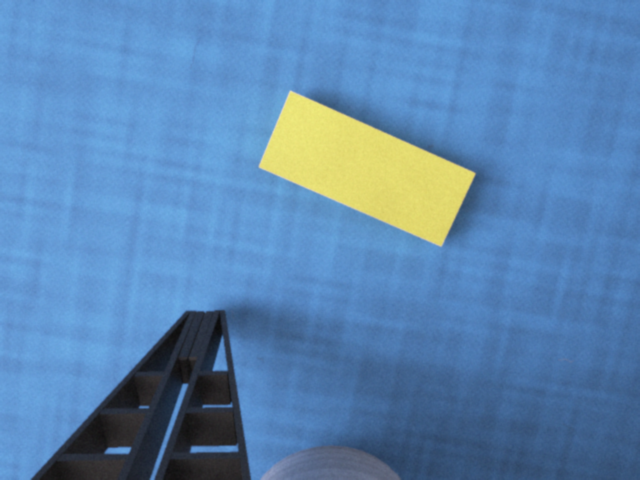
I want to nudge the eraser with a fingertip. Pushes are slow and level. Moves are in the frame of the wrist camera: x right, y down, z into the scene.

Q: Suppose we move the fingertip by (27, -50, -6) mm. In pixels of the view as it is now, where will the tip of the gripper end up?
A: (300, 144)

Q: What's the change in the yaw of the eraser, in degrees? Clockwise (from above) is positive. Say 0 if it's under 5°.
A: 25
